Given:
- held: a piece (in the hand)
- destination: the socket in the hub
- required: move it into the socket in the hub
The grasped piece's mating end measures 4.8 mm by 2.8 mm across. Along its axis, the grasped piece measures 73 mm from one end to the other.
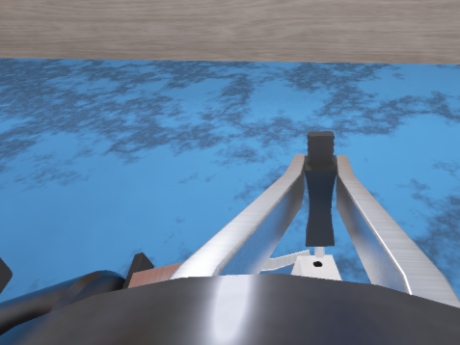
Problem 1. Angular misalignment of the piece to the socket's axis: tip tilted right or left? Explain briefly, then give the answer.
Tip at (319, 255)
50 mm back along its center line: (320, 178)
If it were straight, that would be at (352, 176)
The difference has a component of 28.1 px left
At about 2.23 px/mm, that's 28.1 / 2.23 = 12.6 mm
Its tail end leans asin(12.6 / 50) = 15° that way, so its tip points right
Answer: Right

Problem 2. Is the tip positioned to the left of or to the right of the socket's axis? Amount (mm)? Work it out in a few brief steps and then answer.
Tip at (319, 255), socket at (317, 264)
Gap along the axis ≈ 9.3 mm
Pushed straight in, it lands at (314, 268)
Its miss has a component of 1.5 px left
Scale that way ≈ 1.95 px/mm
Offset = 1.5 / 1.95 = 0.8 mm
Answer: 0.8 mm left

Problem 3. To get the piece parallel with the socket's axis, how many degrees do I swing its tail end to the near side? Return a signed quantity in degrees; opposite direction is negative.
-11

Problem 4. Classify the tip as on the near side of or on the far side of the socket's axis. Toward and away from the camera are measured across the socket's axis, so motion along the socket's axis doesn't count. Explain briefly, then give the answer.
Tip at (319, 255), socket at (317, 264)
Gap along the axis ≈ 9.3 mm
Pushed straight in, it lands at (314, 268)
Its miss has a component of 5.8 px to the near side
Scale that way ≈ 1.54 px/mm
Offset = 5.8 / 1.54 = 3.8 mm
Answer: Near side

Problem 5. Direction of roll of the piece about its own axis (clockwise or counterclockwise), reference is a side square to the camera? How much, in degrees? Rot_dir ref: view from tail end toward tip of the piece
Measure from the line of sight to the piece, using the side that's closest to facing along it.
Unclear from this view: somewhere between 18 degrees clockwise and 15 degrees counterclockwise. A closer look or another angle would help.

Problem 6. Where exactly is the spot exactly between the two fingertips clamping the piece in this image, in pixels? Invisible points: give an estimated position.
(320, 169)
